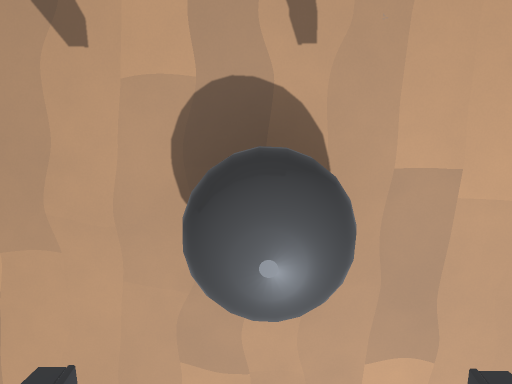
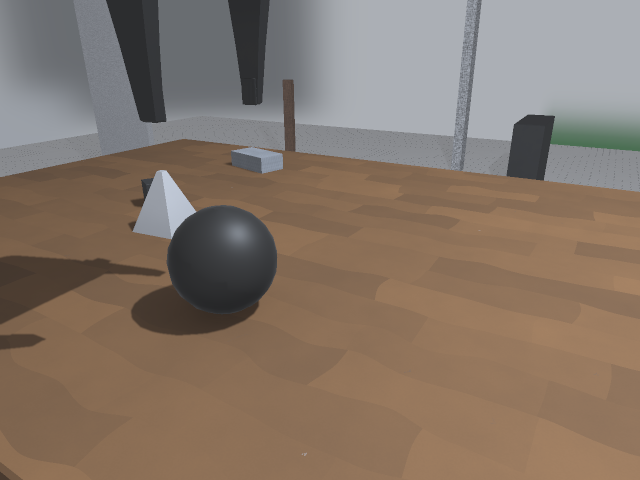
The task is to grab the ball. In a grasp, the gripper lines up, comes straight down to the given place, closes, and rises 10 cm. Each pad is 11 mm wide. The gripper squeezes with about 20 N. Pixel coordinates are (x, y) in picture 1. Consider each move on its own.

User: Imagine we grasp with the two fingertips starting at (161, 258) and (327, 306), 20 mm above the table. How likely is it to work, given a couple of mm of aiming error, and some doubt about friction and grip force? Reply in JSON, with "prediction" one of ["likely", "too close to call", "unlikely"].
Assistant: {"prediction": "unlikely"}

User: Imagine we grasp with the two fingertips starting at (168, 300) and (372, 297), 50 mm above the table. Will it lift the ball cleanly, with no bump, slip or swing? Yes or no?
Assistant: No

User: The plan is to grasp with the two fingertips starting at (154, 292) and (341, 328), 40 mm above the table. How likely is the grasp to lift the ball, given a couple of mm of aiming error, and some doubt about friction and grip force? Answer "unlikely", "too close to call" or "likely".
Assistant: unlikely

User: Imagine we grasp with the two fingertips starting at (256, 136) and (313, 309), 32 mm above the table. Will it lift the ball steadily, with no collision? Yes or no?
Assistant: Yes

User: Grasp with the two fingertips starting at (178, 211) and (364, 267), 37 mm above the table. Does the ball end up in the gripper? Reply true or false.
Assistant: true

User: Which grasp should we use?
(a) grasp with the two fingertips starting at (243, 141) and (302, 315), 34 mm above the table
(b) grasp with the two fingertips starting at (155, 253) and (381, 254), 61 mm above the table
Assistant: (a)
